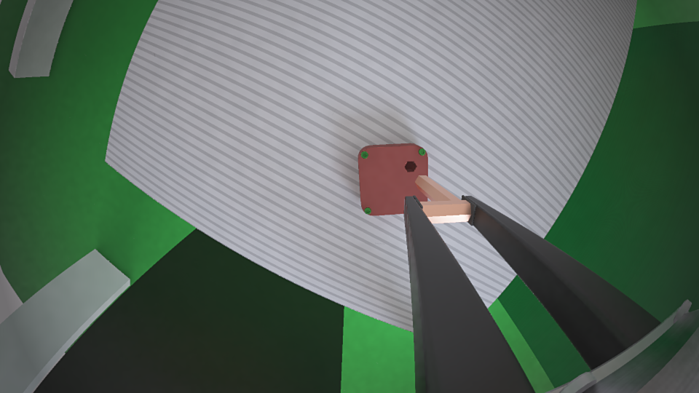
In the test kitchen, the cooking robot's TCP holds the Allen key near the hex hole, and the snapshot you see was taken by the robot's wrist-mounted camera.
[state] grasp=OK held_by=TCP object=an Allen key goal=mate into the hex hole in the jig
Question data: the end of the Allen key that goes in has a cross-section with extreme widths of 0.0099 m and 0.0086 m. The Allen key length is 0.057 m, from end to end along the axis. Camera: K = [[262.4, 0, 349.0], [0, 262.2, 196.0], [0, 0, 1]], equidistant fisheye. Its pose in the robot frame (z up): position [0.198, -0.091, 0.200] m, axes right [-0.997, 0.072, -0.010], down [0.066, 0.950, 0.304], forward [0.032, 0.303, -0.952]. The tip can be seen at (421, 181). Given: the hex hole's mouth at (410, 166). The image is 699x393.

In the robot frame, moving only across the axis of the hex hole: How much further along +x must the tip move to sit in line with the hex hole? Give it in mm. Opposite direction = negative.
-4.2
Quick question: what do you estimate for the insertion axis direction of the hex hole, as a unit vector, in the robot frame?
[0.00, 0.00, -1.00]
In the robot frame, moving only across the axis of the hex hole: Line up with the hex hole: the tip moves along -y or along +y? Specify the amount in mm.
+y, 0.8 mm
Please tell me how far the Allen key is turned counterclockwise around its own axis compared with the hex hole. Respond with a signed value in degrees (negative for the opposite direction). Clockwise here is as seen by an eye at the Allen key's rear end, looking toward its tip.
-4
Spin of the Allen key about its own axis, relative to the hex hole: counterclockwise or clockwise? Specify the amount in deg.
Clockwise, 4 deg
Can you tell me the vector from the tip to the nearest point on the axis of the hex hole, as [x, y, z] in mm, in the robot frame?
[-4.2, 0.8, 0.0]
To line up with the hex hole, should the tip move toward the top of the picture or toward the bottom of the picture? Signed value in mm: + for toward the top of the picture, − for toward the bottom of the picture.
-0.5
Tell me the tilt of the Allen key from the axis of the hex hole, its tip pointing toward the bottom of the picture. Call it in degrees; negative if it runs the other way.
0
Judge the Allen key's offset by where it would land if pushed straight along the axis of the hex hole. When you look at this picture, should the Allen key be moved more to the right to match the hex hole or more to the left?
right
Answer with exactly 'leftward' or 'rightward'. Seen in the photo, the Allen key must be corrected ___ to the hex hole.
rightward
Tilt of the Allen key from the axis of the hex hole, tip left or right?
Left
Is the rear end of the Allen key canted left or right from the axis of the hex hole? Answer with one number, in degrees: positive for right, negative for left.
4
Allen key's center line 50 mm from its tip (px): (455, 209)
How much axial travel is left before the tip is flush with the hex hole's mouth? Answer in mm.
Unclear from this far: about 46 to 69 mm. A closer look would help.
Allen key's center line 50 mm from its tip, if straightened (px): (448, 209)
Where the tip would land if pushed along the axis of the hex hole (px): (405, 165)
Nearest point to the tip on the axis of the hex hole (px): (427, 182)
